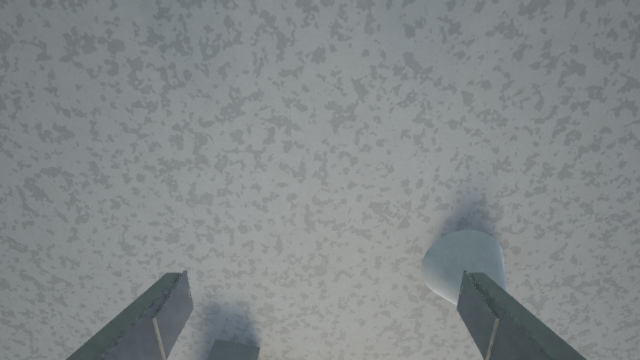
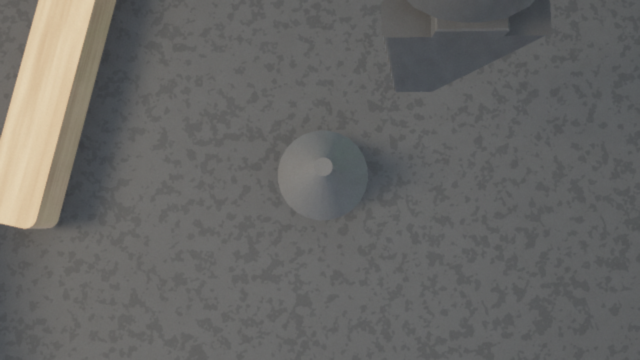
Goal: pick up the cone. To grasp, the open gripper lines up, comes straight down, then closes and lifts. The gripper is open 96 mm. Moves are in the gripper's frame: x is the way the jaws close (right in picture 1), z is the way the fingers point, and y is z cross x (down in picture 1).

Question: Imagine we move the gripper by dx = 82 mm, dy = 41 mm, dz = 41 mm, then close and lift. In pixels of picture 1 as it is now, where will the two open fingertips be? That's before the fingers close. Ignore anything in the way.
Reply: (388, 298) and (572, 299)

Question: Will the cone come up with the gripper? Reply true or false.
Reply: true

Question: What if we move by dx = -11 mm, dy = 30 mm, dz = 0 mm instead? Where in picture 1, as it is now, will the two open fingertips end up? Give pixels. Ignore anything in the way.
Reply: (175, 352) and (419, 353)

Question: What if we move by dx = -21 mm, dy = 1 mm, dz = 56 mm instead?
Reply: (193, 218) and (374, 218)

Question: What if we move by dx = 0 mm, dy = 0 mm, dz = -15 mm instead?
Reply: (171, 321) and (479, 322)

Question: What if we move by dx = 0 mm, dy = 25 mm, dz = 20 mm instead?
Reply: (217, 304) and (432, 304)

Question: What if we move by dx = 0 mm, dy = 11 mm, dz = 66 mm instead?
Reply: (240, 226) and (408, 225)
